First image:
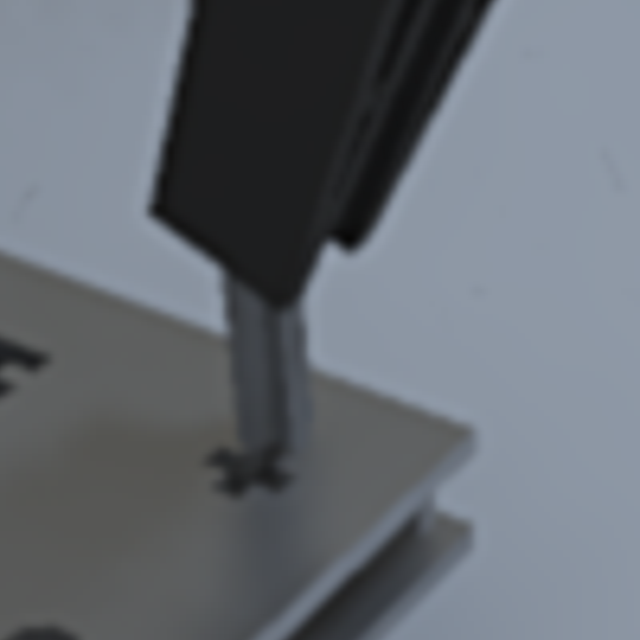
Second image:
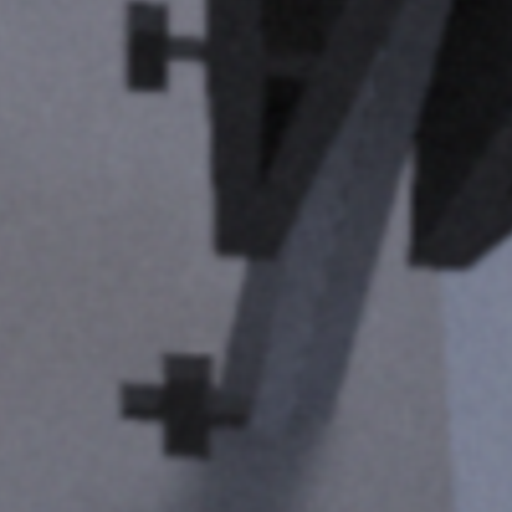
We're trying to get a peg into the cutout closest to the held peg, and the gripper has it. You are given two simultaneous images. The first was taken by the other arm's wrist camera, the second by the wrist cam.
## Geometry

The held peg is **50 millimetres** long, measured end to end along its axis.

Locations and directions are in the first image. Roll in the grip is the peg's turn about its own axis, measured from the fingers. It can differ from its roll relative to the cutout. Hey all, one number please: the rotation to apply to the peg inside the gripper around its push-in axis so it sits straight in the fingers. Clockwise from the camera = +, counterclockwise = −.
-16°
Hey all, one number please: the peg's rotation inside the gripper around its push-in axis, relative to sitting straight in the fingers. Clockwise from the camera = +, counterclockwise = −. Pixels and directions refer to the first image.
16°
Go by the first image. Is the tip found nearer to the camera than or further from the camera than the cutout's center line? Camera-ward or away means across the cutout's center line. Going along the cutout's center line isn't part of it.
Further
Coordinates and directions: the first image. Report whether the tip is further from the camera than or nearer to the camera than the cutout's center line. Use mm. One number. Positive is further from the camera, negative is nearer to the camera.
5
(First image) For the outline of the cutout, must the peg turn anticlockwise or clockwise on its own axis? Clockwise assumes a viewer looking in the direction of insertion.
Anticlockwise
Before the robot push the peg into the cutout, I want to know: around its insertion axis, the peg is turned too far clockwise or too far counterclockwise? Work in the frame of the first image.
Too far clockwise
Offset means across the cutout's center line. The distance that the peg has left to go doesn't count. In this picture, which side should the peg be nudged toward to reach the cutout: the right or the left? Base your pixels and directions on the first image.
It should be nudged toward the left.
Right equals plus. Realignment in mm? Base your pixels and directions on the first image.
-3 mm
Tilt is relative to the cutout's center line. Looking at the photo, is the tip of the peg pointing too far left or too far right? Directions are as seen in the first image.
It's pointing too far right.
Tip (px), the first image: (276, 431)
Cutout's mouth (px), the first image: (250, 468)
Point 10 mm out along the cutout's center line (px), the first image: (246, 384)
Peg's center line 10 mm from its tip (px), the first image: (268, 348)
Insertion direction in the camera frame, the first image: [-0.01, 0.82, 0.58]
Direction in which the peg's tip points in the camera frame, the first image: [0.04, 0.82, 0.58]
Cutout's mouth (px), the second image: (188, 403)
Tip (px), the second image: (278, 395)
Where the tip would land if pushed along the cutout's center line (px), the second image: (277, 398)
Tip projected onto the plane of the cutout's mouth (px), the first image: (276, 434)
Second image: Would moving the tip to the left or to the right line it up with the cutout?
Left
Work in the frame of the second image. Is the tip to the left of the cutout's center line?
No
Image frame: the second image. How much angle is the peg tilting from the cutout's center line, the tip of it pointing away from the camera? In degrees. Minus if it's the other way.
-2
